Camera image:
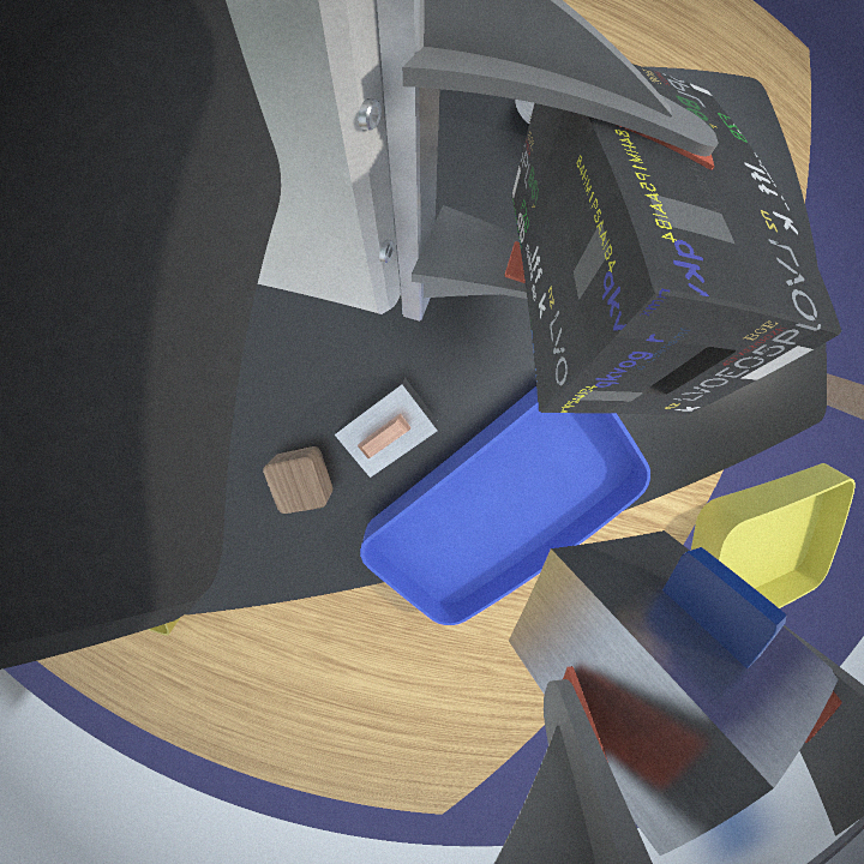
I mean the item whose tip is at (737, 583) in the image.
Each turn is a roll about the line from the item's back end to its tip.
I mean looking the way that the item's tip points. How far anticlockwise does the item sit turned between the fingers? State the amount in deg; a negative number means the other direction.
-20

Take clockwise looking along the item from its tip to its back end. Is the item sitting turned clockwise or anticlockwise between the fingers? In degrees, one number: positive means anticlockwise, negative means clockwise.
20
